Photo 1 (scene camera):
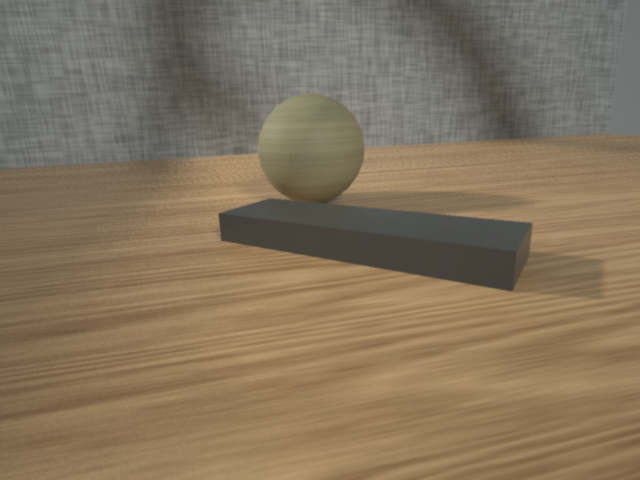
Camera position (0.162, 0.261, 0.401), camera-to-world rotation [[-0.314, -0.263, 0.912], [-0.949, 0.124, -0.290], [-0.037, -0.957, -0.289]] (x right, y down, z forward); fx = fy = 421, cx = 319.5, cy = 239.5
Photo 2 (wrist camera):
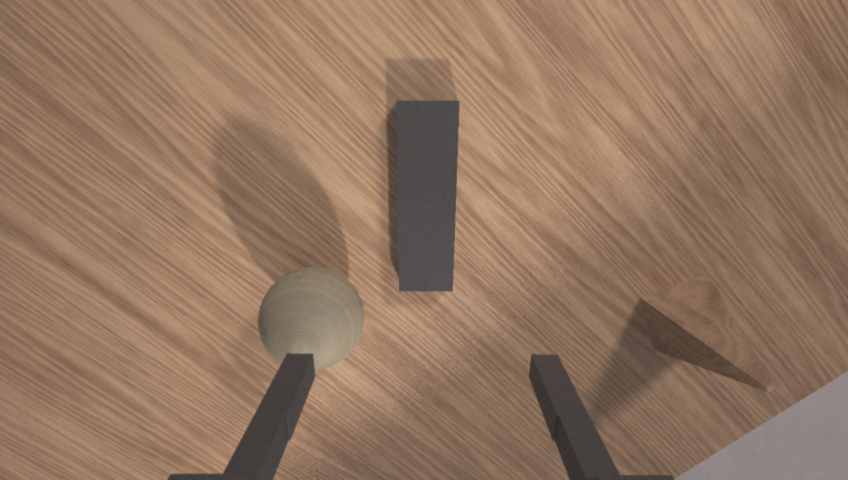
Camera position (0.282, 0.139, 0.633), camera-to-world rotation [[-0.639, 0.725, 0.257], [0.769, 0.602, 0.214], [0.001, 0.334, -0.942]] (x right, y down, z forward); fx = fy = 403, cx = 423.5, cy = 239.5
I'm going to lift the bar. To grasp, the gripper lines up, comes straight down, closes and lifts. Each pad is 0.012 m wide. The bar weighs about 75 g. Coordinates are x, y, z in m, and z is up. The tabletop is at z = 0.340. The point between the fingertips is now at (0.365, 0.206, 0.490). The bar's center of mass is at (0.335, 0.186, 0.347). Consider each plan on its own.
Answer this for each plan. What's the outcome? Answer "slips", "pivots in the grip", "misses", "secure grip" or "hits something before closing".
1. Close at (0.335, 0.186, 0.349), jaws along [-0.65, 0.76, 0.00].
secure grip
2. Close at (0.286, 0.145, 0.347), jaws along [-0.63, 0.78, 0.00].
secure grip
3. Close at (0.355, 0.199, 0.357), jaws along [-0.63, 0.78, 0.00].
misses
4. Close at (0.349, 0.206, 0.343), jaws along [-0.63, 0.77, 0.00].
secure grip
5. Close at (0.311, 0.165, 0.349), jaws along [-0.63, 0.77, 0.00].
secure grip
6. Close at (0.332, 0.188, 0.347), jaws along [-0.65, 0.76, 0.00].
secure grip
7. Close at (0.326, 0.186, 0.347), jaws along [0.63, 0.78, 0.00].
hits something before closing
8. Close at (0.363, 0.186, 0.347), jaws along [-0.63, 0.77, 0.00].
secure grip
